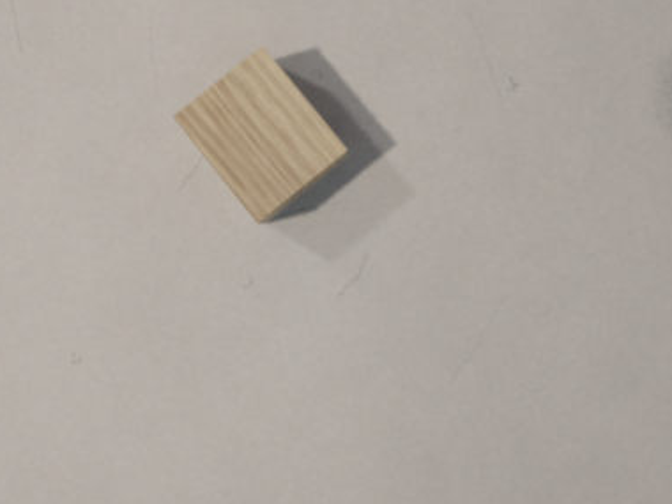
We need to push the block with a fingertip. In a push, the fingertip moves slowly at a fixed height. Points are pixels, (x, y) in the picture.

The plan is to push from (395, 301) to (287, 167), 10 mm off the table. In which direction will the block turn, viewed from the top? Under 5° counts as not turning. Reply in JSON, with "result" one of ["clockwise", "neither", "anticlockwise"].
{"result": "neither"}
